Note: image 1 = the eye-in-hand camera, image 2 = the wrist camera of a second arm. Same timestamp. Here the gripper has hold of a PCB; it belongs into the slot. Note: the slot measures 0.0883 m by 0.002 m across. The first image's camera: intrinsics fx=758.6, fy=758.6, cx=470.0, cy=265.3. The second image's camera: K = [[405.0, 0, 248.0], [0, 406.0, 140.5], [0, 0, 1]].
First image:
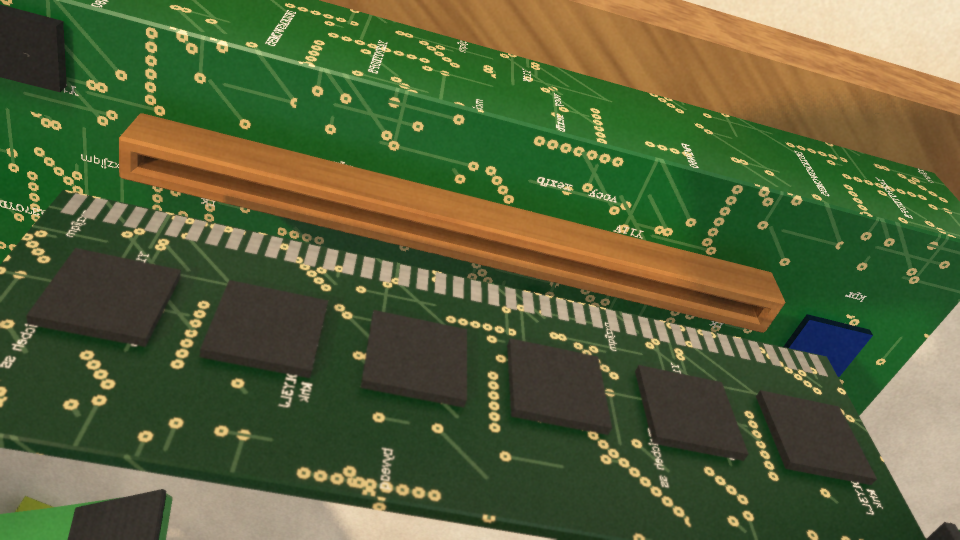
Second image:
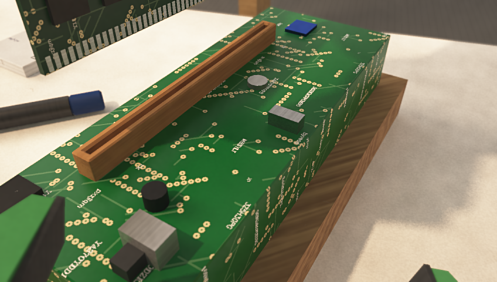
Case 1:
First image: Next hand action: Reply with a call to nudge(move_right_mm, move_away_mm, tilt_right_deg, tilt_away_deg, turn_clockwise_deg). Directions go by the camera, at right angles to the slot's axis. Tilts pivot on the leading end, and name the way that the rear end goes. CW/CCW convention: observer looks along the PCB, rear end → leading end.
nudge(-1.2, 7.0, -2, 1, 0)
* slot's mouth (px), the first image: [466, 243]
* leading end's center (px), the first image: [474, 284]
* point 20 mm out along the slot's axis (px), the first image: [459, 344]
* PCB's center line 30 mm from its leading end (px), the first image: [475, 513]
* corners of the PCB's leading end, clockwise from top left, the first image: [85, 193], [810, 351], [803, 361], [86, 205]
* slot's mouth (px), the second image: [197, 72]
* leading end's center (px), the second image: [172, 14]
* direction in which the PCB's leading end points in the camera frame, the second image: [-0.01, 0.79, 0.61]
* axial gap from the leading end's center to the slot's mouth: 17.5 mm
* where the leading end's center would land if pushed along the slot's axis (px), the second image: [179, 67]
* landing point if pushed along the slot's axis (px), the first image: [478, 201]
